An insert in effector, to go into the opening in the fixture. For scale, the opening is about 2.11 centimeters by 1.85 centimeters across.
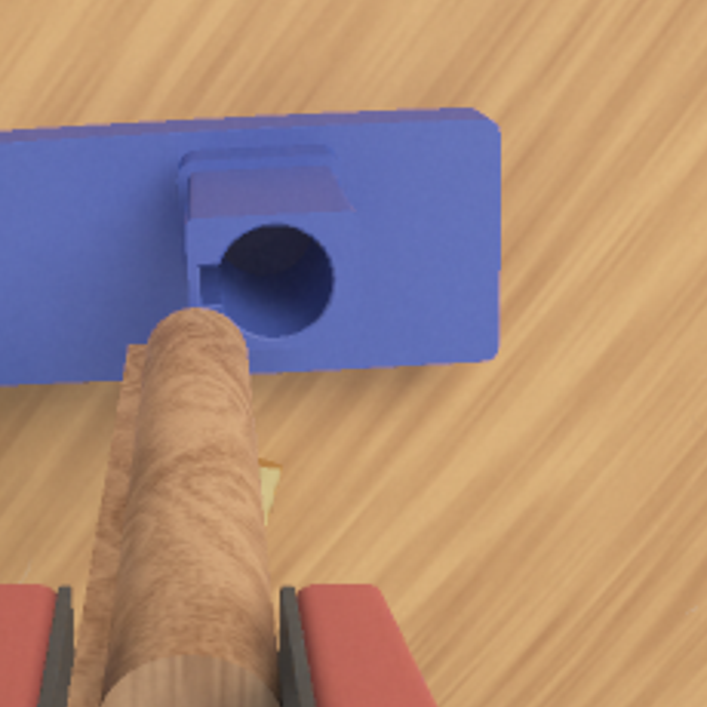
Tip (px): [196, 356]
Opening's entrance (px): [274, 282]
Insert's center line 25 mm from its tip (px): [195, 414]
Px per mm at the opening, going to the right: 6.3
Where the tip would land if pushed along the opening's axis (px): [196, 351]
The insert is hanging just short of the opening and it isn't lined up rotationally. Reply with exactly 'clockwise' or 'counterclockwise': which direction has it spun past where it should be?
clockwise
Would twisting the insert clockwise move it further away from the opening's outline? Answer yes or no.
Yes
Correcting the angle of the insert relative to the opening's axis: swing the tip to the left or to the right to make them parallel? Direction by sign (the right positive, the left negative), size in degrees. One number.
0.0
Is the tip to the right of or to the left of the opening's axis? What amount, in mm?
13.3 mm left
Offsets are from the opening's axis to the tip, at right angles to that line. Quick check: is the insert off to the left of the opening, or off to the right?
It's off to the left.
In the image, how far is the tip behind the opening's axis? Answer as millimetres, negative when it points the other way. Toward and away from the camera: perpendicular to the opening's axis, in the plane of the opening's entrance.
10.3
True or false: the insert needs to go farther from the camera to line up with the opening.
False
